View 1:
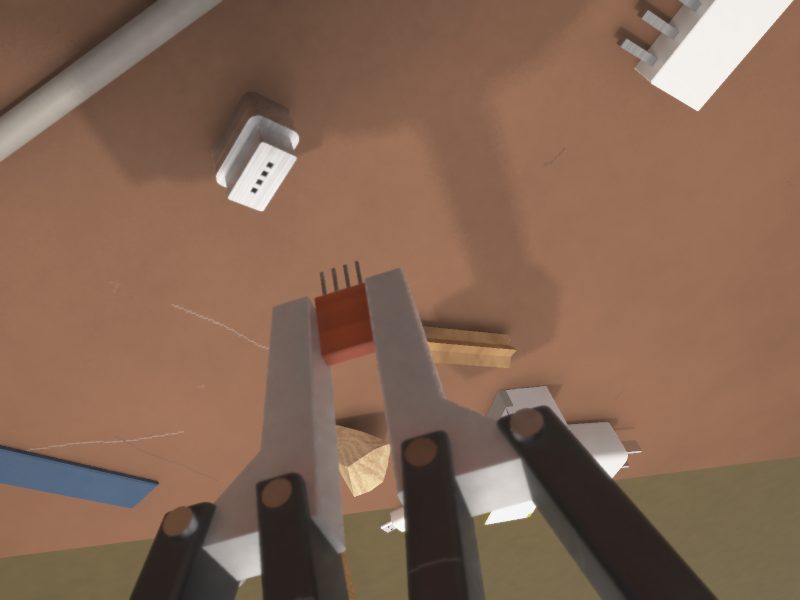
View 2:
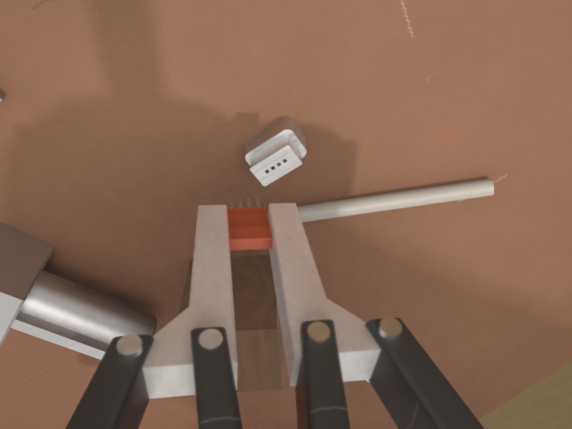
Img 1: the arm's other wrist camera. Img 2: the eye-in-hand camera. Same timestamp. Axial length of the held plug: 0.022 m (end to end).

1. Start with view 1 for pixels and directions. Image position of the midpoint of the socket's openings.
(262, 178)
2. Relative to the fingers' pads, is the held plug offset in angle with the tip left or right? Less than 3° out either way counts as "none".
none
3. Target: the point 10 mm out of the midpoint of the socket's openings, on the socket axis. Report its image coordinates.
(268, 203)
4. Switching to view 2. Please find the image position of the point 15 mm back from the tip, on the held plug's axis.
(248, 228)
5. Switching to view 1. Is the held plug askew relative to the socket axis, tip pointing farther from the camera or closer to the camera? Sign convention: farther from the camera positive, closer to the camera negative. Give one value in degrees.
-4
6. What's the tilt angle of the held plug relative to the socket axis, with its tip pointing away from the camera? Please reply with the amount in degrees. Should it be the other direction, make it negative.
-4
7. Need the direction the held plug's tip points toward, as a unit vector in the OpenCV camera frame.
[-0.17, -0.75, 0.64]
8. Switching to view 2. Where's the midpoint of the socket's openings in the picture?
(275, 166)
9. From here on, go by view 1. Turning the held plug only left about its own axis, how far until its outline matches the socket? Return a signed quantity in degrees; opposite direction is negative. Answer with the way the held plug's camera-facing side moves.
+38
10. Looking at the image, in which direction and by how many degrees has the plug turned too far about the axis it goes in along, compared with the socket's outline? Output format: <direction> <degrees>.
clockwise 38
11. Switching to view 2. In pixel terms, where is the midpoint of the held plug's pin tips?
(244, 199)
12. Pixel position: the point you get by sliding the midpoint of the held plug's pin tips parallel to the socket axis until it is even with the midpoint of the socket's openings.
(248, 148)
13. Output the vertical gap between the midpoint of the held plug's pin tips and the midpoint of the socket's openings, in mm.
30.9
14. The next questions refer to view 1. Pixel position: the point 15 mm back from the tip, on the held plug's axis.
(348, 323)
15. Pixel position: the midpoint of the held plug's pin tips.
(339, 267)
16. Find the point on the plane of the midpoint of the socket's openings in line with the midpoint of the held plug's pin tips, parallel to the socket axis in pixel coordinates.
(311, 183)
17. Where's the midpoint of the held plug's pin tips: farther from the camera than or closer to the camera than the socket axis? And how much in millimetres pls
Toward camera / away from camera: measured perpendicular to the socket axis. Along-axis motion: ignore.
4.9 mm farther
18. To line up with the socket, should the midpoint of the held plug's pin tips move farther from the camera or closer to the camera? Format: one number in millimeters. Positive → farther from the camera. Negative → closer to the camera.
-4.9
